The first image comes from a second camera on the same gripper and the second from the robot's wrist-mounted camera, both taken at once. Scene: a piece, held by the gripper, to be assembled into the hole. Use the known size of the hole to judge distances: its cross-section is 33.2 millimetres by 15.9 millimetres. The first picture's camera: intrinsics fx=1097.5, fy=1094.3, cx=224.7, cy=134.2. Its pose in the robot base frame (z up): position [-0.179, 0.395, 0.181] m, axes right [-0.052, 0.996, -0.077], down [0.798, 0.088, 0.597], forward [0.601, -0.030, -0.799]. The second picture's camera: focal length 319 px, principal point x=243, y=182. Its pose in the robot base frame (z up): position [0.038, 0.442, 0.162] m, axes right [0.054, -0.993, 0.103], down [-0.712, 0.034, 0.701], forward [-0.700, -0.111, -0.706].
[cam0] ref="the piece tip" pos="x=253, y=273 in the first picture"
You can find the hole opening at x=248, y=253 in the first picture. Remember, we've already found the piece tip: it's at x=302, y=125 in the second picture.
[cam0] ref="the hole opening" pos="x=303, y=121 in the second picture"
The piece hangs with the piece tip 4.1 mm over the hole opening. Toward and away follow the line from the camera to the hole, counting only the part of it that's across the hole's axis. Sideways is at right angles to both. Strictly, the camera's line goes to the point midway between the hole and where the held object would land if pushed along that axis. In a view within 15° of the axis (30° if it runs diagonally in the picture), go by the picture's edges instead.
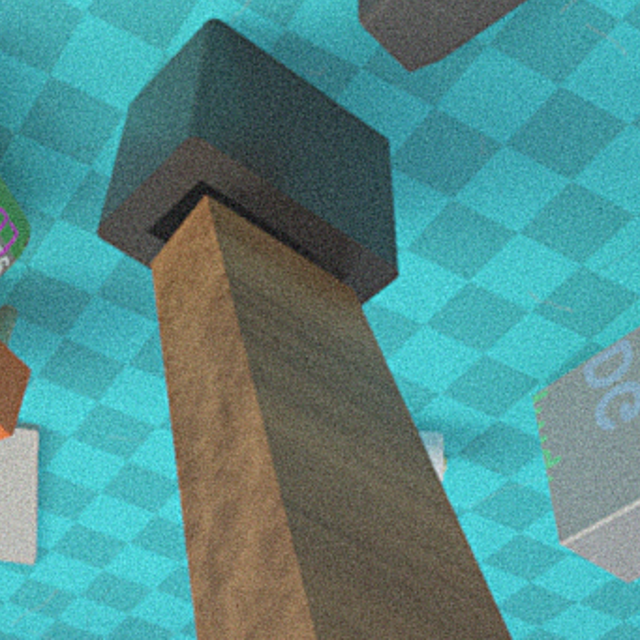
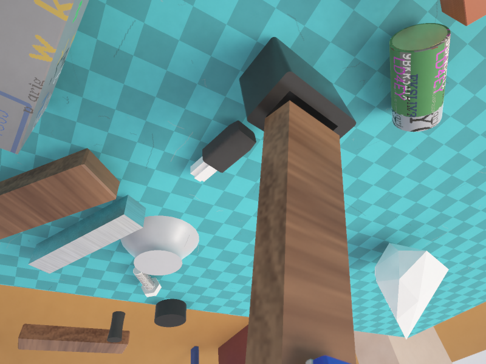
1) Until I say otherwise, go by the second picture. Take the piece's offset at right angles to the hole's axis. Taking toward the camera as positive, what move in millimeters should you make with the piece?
-1 mm
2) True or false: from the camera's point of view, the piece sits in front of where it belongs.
True
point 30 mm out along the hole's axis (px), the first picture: x=236, y=386
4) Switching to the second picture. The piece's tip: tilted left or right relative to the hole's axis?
right
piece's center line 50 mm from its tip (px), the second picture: x=302, y=225
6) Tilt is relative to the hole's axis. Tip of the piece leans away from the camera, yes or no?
No
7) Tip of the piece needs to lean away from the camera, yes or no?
Yes
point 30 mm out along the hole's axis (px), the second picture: x=320, y=163
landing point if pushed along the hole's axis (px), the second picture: x=300, y=120
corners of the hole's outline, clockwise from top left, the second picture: x=289, y=90, x=338, y=126, x=314, y=147, x=265, y=116
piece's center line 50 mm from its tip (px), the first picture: x=308, y=458
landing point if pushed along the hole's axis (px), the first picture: x=254, y=257
